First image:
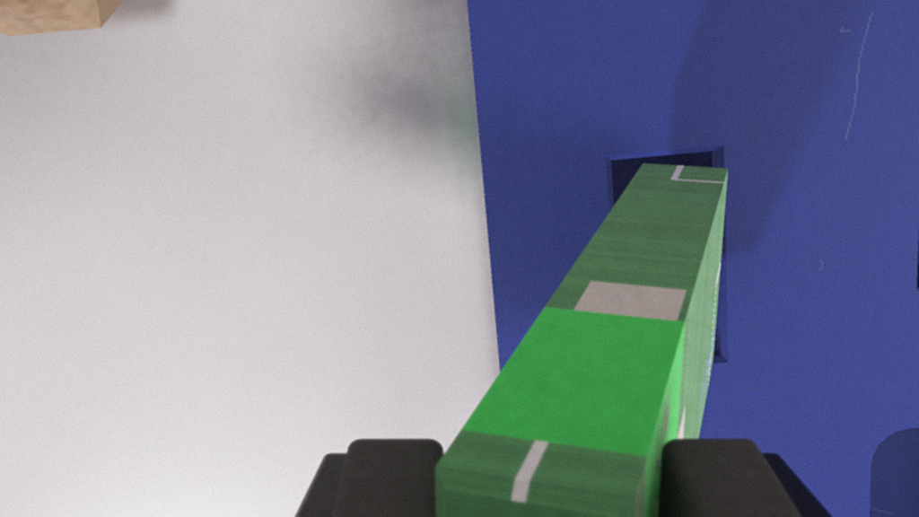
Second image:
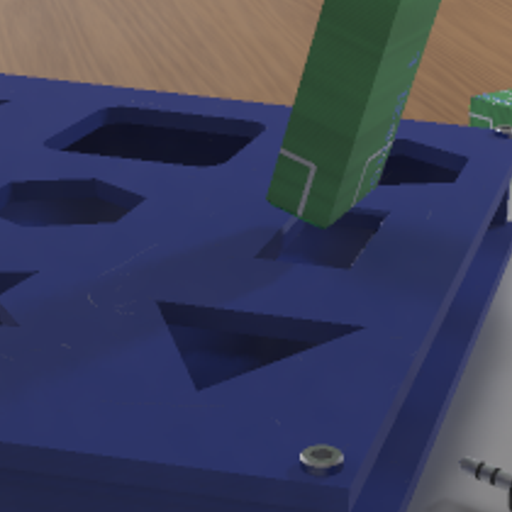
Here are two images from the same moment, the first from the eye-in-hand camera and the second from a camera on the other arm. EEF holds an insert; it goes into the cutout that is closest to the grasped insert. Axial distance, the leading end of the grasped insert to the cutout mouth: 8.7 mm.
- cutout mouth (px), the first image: (668,262)
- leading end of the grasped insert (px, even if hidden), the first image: (679,262)
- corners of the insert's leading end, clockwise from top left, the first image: (649,168), (721,172), (707,353), (639,345)
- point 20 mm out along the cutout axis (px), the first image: (694,298)
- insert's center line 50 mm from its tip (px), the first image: (637,380)
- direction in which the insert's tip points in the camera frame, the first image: [0.30, -0.28, 0.91]
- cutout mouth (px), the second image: (326,233)
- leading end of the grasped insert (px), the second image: (323,196)
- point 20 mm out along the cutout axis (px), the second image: (326,139)
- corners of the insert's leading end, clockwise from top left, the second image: (270,204), (323,167), (370,189), (322,229)
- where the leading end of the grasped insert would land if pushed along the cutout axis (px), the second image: (323,236)
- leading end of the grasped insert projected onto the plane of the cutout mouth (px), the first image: (668,248)
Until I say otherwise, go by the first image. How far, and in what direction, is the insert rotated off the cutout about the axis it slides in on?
5 degrees clockwise
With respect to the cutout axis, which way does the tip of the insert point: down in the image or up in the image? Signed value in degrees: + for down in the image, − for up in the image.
-1
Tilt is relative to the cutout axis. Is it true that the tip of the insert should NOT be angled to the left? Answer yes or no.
no
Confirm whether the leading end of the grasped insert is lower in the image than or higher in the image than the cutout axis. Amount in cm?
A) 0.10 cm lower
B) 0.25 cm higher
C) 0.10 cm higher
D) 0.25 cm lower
B
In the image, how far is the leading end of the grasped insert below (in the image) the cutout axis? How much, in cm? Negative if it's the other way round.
-0.25
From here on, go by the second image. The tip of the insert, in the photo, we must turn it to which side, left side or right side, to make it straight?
right
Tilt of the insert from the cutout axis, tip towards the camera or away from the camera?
away
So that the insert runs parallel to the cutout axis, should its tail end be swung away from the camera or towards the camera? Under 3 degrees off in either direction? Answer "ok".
away
